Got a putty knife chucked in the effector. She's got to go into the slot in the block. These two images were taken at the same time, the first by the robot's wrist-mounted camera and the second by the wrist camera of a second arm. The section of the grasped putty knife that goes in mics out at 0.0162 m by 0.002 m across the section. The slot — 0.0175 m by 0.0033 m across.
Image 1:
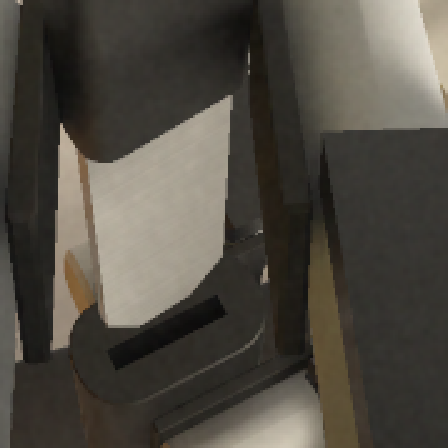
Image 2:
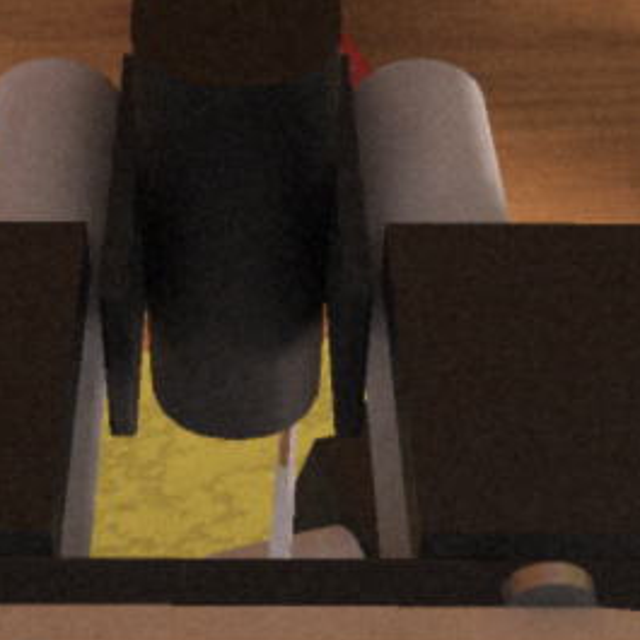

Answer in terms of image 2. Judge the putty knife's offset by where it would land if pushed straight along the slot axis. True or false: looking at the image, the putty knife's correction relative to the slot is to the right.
False

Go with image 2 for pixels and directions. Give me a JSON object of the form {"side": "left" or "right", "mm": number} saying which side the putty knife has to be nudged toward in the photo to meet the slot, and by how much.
{"side": "left", "mm": 4.6}

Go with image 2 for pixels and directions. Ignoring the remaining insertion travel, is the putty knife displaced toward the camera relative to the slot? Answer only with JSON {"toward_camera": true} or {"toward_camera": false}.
{"toward_camera": false}

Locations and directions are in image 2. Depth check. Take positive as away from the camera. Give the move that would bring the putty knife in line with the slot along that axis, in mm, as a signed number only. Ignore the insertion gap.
-3.0

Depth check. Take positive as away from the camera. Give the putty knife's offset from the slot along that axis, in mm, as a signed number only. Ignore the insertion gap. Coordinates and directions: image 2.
+3.0
